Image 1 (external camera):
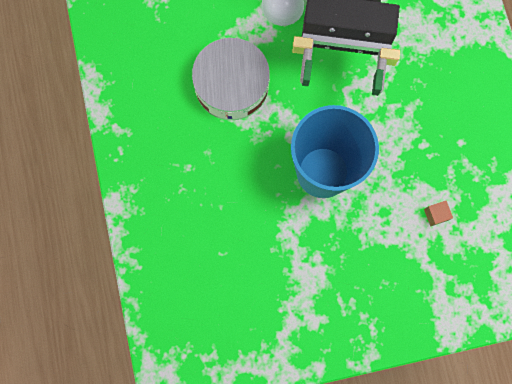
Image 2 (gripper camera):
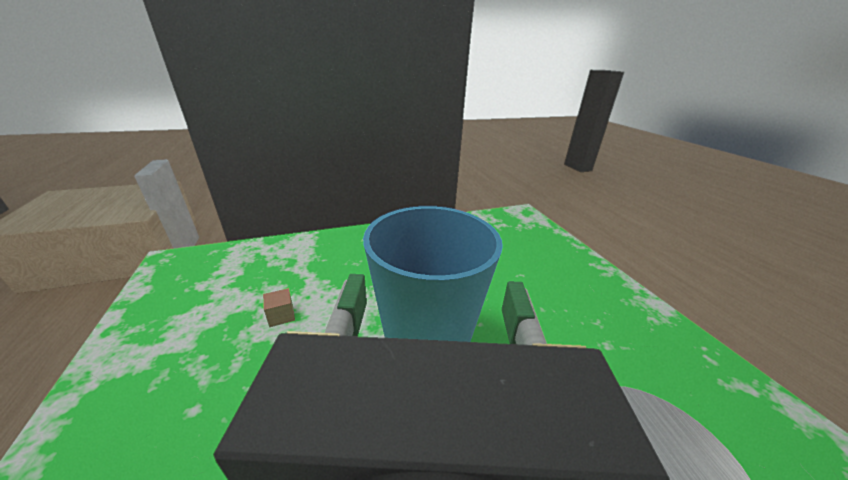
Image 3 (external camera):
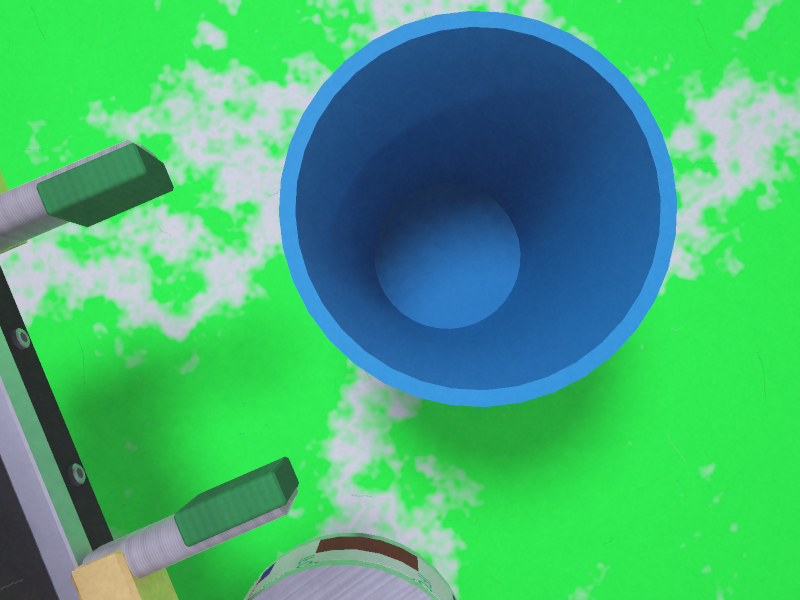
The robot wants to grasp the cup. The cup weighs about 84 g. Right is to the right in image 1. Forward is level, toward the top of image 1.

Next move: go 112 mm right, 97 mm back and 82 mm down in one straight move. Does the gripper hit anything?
Yes.
